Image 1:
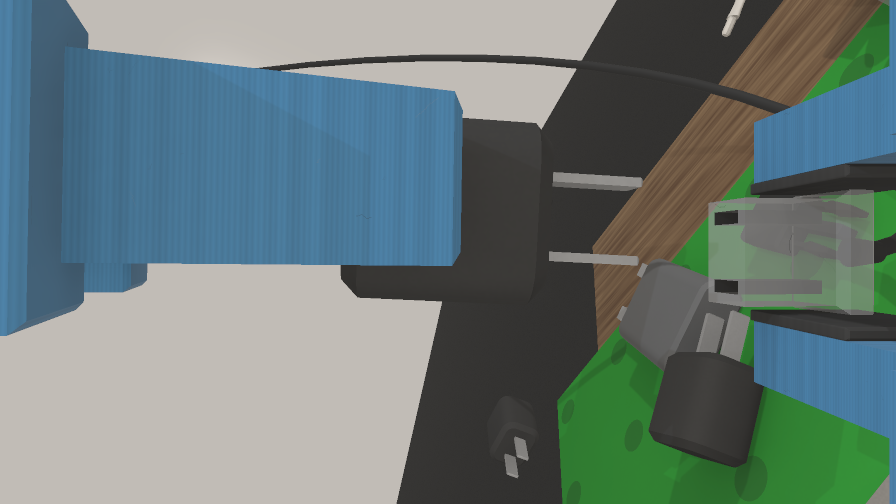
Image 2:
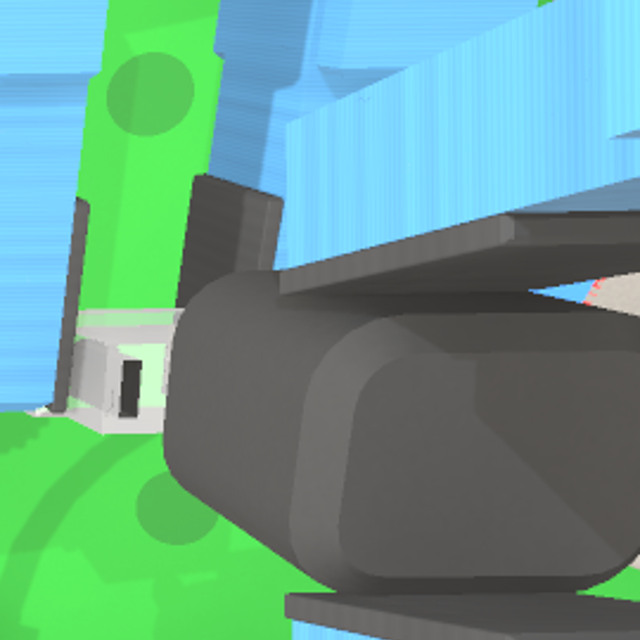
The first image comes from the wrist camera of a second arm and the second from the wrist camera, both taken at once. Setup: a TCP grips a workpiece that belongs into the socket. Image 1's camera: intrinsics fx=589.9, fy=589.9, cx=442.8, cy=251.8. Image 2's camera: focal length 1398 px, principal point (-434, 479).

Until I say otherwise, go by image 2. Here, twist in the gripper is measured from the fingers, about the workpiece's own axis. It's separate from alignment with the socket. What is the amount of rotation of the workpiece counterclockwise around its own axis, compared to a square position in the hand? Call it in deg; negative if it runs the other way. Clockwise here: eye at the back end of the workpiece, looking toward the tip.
-0.6
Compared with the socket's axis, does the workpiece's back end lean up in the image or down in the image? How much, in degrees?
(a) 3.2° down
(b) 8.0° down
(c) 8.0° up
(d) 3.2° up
a
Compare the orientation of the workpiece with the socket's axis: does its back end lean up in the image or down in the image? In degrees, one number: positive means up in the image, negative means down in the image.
-3.2
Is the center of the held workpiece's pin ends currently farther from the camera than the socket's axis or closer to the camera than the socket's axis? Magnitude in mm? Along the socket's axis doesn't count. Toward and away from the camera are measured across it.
7 mm closer
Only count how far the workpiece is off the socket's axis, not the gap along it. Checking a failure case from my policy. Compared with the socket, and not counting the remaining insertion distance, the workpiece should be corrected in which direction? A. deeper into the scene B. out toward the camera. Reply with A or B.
A
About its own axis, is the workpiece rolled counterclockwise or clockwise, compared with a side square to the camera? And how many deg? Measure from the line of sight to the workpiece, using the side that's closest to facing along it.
23.2° counterclockwise
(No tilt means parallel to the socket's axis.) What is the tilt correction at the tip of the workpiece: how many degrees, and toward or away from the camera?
2.1° toward the camera
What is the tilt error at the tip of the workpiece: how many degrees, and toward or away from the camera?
2.1° away from the camera
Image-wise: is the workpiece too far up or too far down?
Too far up
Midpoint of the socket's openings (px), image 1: (725, 252)
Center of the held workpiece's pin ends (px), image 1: (633, 222)
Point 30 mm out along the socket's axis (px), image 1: (568, 252)
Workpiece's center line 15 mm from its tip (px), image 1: (545, 217)
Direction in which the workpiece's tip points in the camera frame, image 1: [1.00, 0.05, 0.08]
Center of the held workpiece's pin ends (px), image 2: (232, 351)
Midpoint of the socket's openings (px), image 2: (181, 388)
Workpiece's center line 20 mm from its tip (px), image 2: (324, 390)
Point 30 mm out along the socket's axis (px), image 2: (312, 437)
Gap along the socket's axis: 21 mm
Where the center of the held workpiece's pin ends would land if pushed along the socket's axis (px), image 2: (146, 326)
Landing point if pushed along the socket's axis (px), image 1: (753, 223)
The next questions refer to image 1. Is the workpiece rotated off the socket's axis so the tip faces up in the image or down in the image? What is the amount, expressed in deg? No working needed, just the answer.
2.9° down
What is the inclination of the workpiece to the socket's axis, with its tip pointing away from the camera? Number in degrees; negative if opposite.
-2.4
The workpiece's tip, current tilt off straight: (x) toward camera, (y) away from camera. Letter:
x
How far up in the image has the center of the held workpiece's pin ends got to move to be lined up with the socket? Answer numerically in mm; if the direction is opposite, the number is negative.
-5
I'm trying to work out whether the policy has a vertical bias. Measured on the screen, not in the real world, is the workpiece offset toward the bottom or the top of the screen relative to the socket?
Top
